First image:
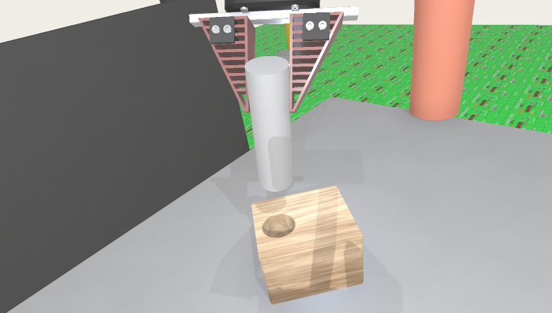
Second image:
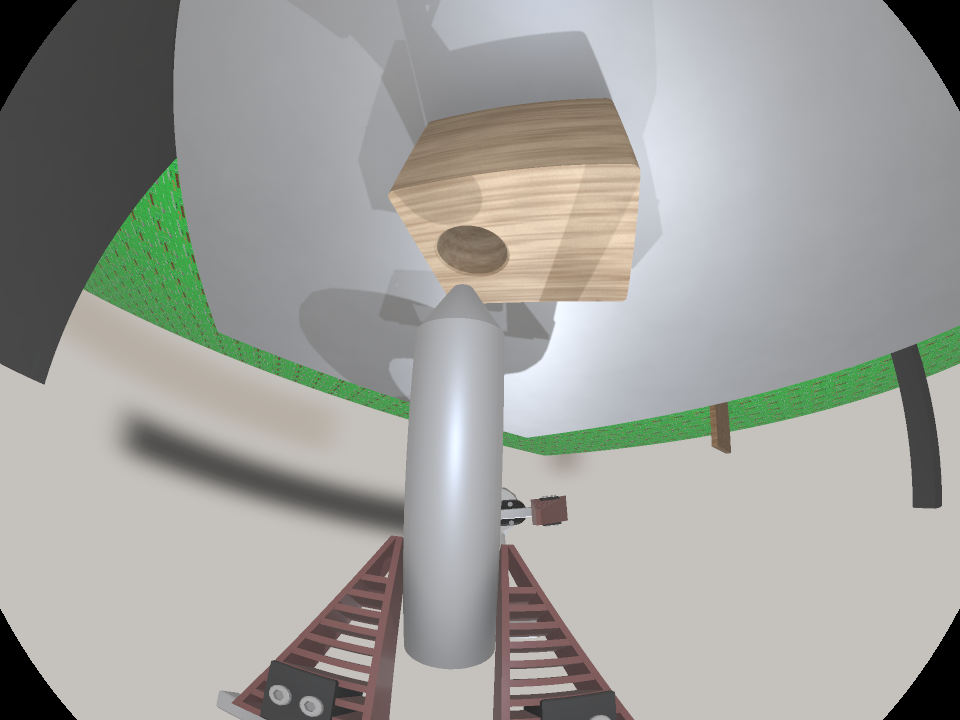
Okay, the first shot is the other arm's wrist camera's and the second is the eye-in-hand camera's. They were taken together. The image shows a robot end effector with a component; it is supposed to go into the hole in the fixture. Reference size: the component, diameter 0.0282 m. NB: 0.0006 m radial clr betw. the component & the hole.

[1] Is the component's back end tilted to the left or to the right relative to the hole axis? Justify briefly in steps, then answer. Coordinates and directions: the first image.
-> Tip at (277, 193)
50 mm back along its center line: (273, 148)
If it were straight, that would be at (267, 144)
The difference has a component of 4.8 px to the right
At about 1.28 px/mm, that's 4.8 / 1.28 = 3.8 mm
Its back end leans asin(3.8 / 50) = 4° that way, so its tip points to the left
Final answer: Right
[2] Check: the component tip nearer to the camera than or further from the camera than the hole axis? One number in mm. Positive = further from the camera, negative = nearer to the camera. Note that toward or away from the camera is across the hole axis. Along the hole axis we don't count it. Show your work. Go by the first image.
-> The first image: tip at (277, 193), hole at (278, 224)
The second image: tip at (463, 289), hole at (471, 253)
Let g be the gap along the axis, d the offset away from the first image's camera, and s the offset to the right in the first image
s ≈ 4.1 mm
In the first image it looks 26.3 mm out along the axis: 0.73 g + 0.68 d - 0.01 s = 26.3
In the second image it looks 12.6 mm out along the axis: 0.75 g - 0.61 d - 0.26 s = 12.6
Solving: g = 26.5 mm, d = 10.2 mm
Final answer: 10.2
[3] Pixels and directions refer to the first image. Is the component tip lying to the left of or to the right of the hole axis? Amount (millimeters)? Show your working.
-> Tip at (277, 193), hole at (278, 224)
Gap along the axis ≈ 26.5 mm
Pushed straight in, it lands at (281, 216)
Its miss has a component of 4.5 px to the right
Scale that way ≈ 1.11 px/mm
Offset = 4.5 / 1.11 = 4.1 mm
Final answer: 4.1 mm right
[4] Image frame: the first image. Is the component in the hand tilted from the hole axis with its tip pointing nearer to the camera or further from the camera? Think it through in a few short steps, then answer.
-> Tip at (277, 193)
50 mm back along its center line: (273, 148)
If it were straight, that would be at (267, 144)
The difference has a component of 4.6 px nearer to the camera
At about 0.63 px/mm, that's 4.6 / 0.63 = 7.3 mm
Its back end leans asin(7.3 / 50) = 8° that way, so its tip points further from the camera
Final answer: Further
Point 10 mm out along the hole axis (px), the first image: (276, 216)
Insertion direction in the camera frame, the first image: [0.15, 0.83, 0.54]
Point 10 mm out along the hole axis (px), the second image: (467, 271)
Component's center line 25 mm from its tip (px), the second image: (459, 360)
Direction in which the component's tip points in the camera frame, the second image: [0.03, -0.96, 0.29]
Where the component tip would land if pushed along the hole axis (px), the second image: (474, 234)
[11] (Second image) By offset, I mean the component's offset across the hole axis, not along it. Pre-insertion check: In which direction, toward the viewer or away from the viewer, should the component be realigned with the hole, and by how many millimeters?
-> Away from the viewer, 11.0 mm
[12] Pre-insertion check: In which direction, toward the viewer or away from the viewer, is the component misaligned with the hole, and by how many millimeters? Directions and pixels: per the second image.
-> Toward the viewer, 11.0 mm
